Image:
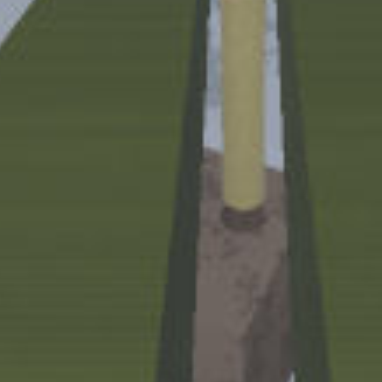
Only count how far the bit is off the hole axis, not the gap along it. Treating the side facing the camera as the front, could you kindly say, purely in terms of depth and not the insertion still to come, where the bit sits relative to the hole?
In front of it

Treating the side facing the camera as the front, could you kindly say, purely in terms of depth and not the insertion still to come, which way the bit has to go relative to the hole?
Toward the back

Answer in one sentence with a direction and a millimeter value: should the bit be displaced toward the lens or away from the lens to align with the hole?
It should be displaced 3.5 mm away from the lens.
